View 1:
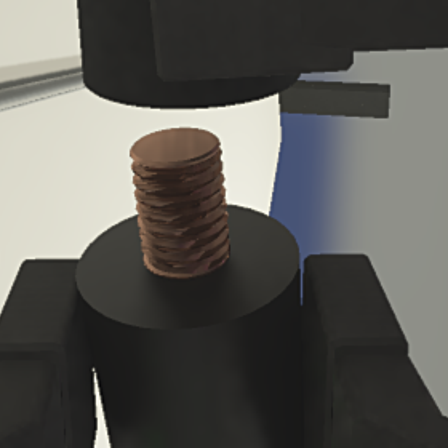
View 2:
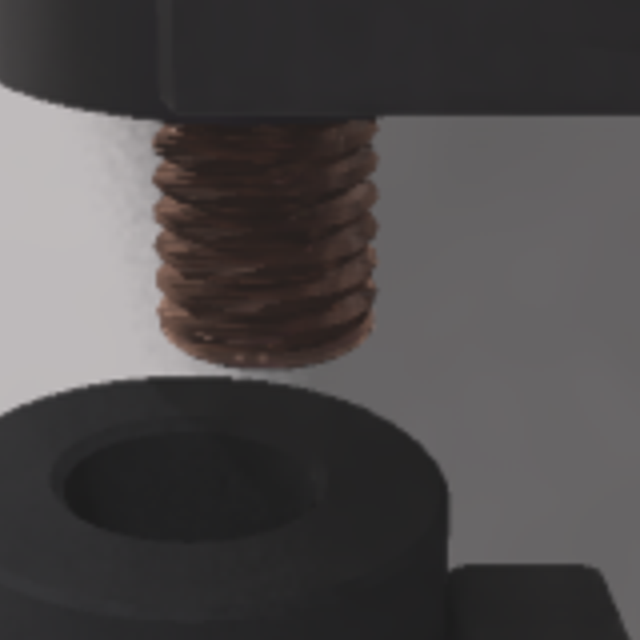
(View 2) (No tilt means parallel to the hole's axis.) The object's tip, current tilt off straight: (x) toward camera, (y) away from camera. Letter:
y
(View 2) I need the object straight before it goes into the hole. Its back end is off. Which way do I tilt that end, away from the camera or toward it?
Away from the camera.
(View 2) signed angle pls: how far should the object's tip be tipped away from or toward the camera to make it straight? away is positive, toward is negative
-3°
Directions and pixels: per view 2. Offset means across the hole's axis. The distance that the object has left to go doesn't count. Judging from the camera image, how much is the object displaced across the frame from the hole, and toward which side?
3 mm toward the right
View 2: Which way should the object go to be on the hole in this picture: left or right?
left
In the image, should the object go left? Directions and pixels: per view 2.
Yes
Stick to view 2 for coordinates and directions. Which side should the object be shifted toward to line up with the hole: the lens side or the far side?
the lens side
